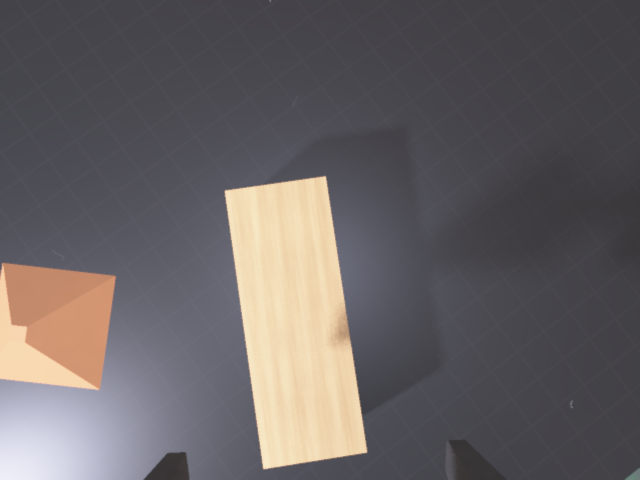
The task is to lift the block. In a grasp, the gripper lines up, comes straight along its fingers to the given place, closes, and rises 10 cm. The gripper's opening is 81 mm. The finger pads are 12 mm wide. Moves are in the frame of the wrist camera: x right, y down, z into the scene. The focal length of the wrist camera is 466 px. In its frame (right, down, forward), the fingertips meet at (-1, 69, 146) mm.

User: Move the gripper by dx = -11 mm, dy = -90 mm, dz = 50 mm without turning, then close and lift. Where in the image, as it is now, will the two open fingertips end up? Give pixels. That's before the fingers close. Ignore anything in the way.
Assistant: (194, 193) and (387, 186)

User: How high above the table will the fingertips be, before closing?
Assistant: 48 mm

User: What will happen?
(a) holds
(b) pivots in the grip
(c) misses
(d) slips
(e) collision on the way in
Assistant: c
